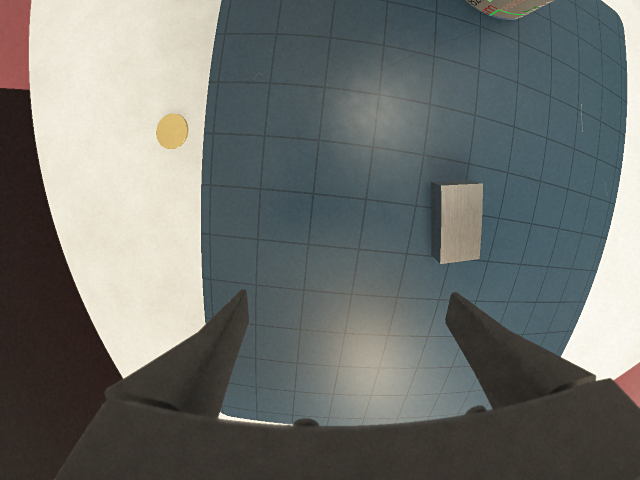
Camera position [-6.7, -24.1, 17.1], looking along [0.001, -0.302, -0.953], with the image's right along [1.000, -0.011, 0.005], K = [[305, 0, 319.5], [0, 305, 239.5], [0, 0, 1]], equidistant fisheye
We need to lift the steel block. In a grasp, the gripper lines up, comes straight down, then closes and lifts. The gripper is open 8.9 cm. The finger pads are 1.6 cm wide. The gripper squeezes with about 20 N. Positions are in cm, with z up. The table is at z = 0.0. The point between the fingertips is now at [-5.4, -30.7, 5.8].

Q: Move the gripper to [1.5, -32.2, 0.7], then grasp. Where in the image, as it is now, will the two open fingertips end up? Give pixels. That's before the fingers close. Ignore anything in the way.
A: [381, 282] and [504, 280]

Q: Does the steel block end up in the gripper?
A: No.
